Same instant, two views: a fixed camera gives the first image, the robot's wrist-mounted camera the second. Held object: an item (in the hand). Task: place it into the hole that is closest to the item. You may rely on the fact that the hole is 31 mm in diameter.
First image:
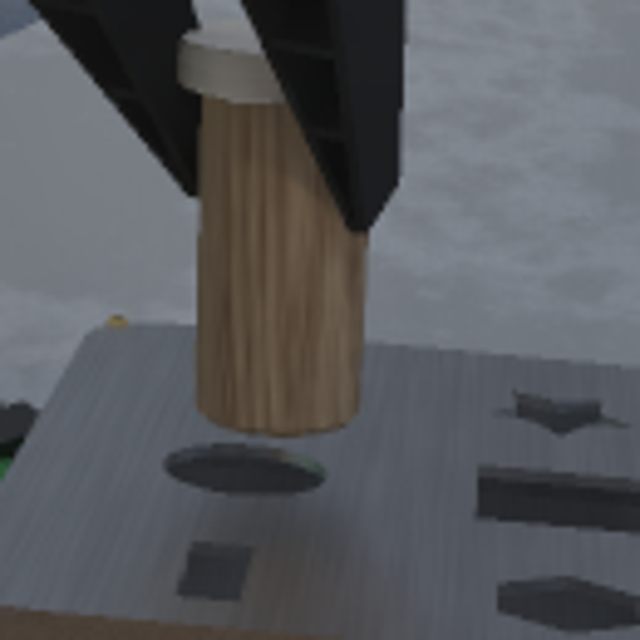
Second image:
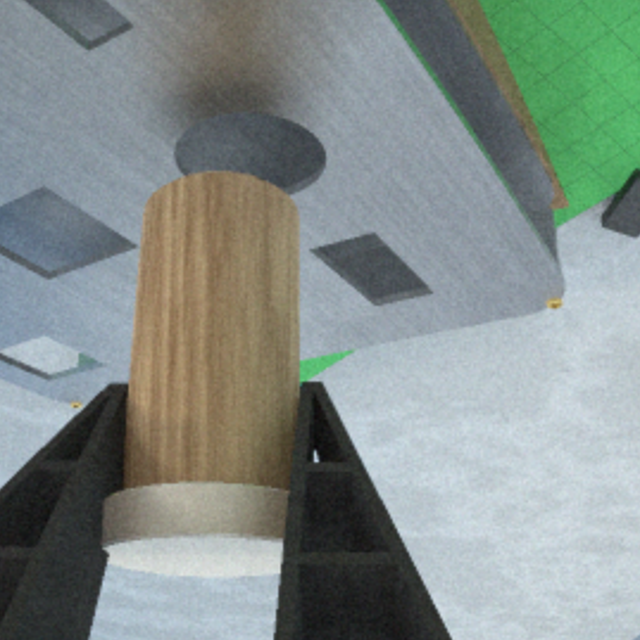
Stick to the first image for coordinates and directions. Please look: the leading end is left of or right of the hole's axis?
right
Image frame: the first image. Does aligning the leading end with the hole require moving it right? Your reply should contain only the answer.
no
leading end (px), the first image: [277, 415]
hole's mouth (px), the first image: [245, 469]
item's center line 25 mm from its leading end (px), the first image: [281, 283]
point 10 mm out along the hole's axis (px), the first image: [249, 417]
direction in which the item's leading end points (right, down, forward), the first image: [-0.05, 0.93, 0.37]
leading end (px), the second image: [221, 209]
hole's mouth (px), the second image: [250, 159]
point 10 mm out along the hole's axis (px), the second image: [247, 200]
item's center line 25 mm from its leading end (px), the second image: [216, 322]
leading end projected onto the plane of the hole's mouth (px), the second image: [225, 163]
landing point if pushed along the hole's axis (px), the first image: [273, 473]
